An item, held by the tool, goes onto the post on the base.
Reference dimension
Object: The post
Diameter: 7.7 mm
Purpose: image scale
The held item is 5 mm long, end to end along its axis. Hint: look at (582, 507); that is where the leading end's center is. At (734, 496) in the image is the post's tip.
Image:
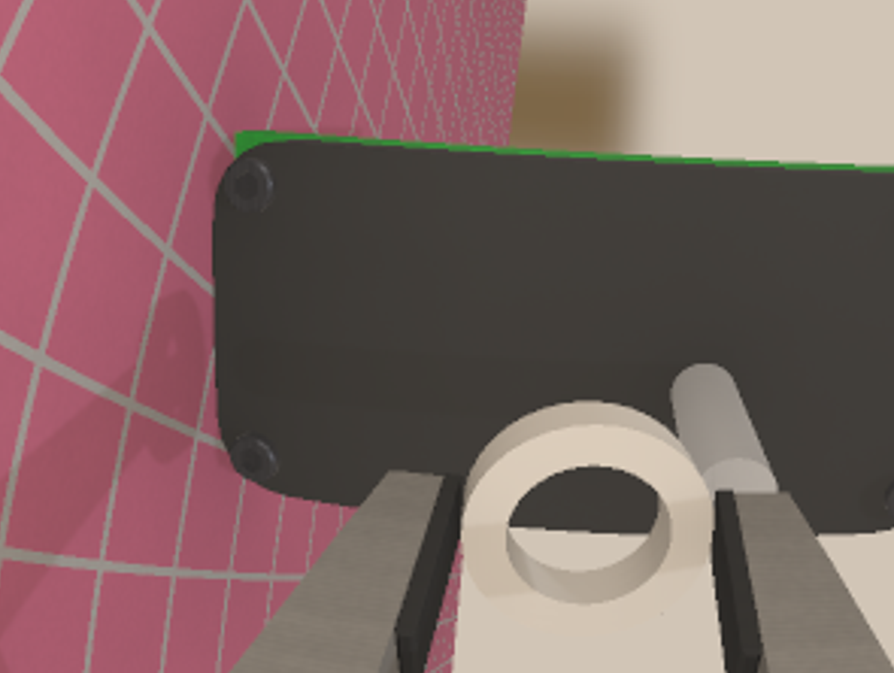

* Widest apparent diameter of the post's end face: 87 px
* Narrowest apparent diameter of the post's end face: 73 px
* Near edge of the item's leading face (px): (567, 401)
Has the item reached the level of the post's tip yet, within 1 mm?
No
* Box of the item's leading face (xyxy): [464, 401, 699, 601]
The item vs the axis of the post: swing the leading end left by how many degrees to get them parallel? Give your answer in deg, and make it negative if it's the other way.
-8
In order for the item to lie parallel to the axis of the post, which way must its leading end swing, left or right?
Right
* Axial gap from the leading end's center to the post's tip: 0.45 cm
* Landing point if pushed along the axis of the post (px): (584, 484)
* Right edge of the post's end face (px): (777, 489)
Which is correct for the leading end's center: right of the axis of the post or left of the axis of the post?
Left
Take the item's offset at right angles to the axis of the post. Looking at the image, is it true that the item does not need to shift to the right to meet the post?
No
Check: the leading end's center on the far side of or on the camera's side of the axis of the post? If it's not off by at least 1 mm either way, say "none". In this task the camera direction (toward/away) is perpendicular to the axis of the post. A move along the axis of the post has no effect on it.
Camera's side
